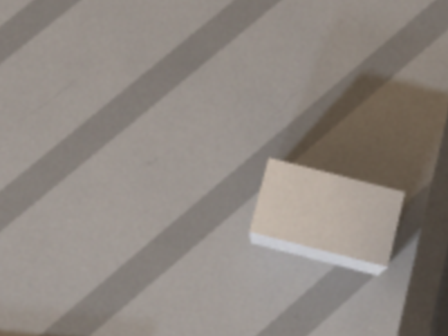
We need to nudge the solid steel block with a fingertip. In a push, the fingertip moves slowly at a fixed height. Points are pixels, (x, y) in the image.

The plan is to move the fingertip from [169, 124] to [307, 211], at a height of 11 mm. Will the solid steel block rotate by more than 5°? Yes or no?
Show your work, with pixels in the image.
In the image, it goes mostly right.
The center of mass is at [324, 218].
The push's line passes through the center of mass.
Pushing right, through the center of mass, slides it with almost no turn.
Answer: No
